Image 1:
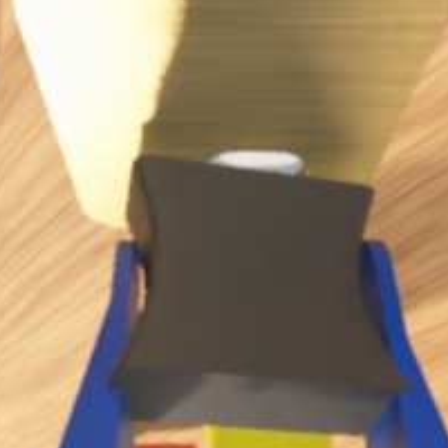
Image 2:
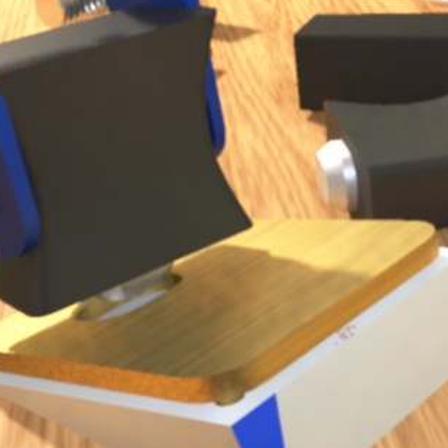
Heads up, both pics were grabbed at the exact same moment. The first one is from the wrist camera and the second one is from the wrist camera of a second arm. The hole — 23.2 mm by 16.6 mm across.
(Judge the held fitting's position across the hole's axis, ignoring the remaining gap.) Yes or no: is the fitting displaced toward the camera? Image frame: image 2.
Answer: No
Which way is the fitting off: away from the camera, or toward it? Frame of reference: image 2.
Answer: away
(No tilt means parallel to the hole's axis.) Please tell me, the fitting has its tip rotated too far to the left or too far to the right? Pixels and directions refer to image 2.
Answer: Too far to the left.
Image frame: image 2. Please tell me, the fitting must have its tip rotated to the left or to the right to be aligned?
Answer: To the right.
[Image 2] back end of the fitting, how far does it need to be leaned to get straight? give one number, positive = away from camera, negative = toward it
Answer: +7°
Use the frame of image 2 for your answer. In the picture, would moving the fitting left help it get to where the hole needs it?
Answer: Yes
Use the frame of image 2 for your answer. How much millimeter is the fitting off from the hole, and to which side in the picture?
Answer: 1.0 mm to the right
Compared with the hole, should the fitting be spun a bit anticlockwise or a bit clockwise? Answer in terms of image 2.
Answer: anticlockwise
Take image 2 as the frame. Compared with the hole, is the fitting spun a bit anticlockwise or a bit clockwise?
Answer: clockwise
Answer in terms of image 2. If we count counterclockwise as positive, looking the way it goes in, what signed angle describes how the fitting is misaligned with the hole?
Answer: -11°
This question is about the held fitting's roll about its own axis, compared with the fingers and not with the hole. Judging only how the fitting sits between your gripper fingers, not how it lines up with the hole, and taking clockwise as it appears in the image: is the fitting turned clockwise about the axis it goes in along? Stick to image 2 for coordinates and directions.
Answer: Yes
